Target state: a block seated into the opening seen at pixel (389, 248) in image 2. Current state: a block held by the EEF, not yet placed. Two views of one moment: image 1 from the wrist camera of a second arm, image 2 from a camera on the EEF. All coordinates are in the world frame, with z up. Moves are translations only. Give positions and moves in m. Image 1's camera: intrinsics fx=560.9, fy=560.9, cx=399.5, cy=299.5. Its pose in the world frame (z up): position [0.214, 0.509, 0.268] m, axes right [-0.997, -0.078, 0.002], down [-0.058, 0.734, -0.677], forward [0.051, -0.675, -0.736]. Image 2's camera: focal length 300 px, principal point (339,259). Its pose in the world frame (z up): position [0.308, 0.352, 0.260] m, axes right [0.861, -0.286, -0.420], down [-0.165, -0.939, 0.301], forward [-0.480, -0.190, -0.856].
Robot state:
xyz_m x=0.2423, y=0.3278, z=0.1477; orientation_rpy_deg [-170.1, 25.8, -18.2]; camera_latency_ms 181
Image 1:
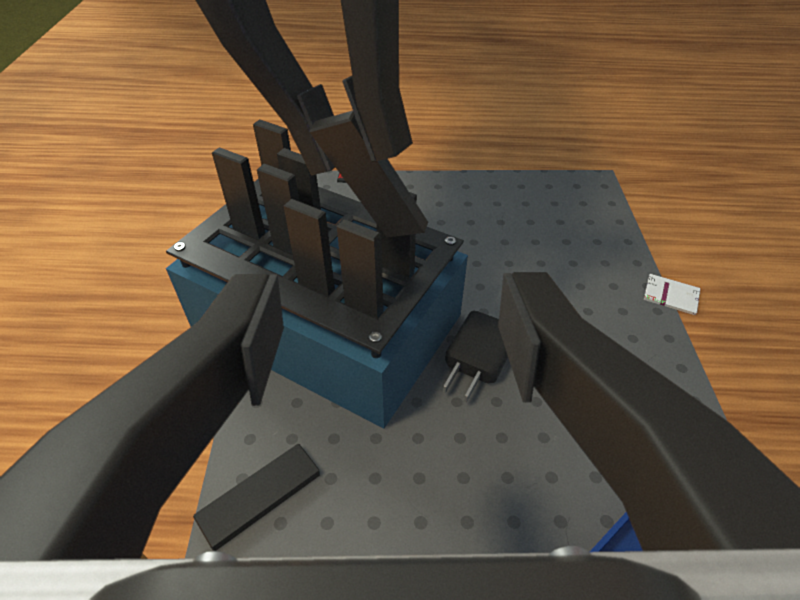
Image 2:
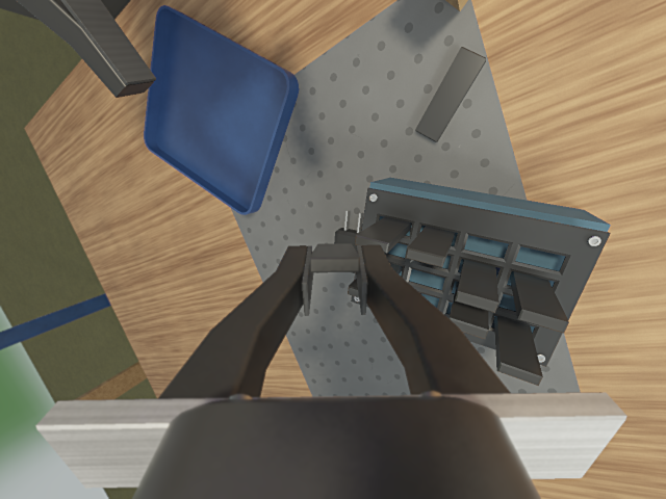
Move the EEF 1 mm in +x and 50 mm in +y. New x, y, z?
x=0.2433, y=0.3778, z=0.1477
